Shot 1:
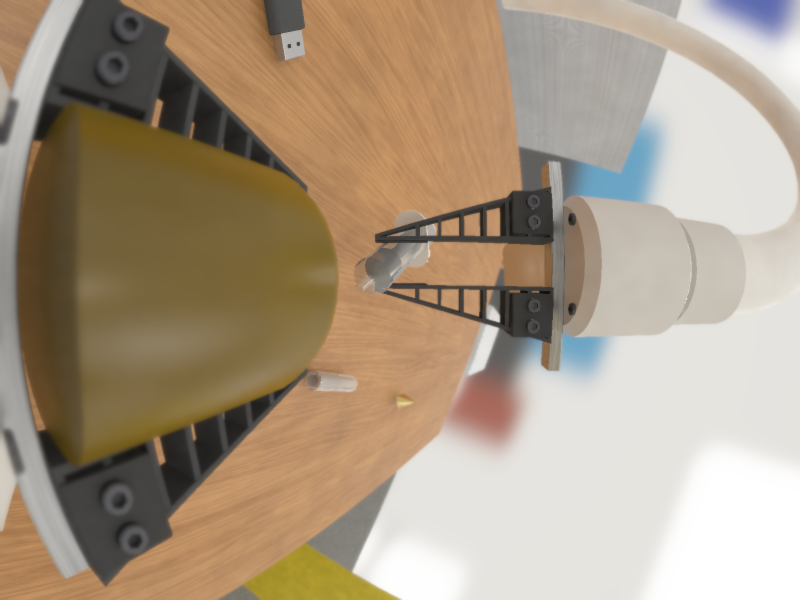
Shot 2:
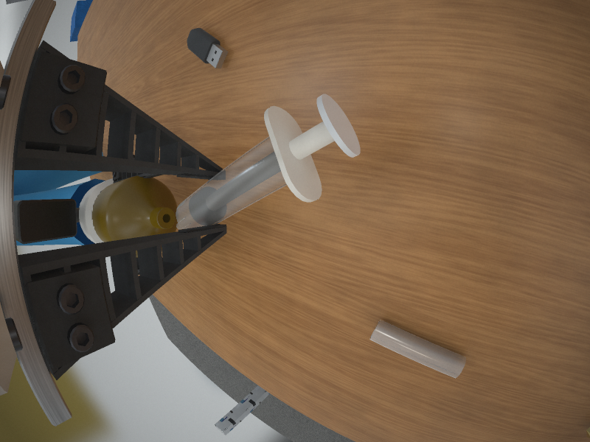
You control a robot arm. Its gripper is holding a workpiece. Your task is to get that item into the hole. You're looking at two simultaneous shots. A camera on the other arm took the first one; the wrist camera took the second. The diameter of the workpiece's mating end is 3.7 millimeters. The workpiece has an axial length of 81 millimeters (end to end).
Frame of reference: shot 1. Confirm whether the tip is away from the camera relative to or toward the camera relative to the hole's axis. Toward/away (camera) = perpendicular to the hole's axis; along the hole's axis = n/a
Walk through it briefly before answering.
Shot 1: tip at [359, 288], hole at [320, 280]
Shot 2: tip at [179, 226], hole at [166, 218]
Let g be the gap along the axis, d the offset away from shot 1's camera, and s the offset downward in shot 1
s ≈ 2.9 mm
In shot 1 it looks 13.3 mm out along the axis: 0.55 g - 0.84 d + 0.02 s = 13.3
In shot 2 it looks 5.8 mm out along the axis: 0.45 g + 0.89 d + 0.08 s = 5.8
Solving: g = 19.0 mm, d = -3.3 mm
Answer: Toward

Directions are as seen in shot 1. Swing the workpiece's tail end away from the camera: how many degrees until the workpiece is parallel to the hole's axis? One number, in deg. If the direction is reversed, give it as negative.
0

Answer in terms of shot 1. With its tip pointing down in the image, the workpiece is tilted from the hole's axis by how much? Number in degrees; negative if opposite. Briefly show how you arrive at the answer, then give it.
Tip at [359, 288]
50 mm back along its center line: [403, 247]
If it were straight, that would be at [407, 286]
The difference has a component of 38.7 px up in the image
At about 2.12 px/mm, that's 38.7 / 2.12 = 18.3 mm
Its tail end leans asin(18.3 / 50) = 21° that way, so its tip points down in the image
Answer: 21
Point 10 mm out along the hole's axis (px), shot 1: [337, 280]
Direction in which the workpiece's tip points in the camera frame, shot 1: [-0.31, 0.41, -0.86]
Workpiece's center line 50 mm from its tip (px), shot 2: [256, 174]
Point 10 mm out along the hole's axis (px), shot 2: [175, 218]
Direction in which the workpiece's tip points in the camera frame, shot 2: [-0.77, 0.33, 0.54]
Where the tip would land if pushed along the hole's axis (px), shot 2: [160, 224]
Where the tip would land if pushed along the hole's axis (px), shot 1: [329, 289]

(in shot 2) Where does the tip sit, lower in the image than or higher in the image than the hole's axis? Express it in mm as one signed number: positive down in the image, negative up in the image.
3.3

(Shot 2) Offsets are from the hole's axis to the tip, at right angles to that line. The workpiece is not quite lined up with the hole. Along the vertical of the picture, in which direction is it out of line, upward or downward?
Downward
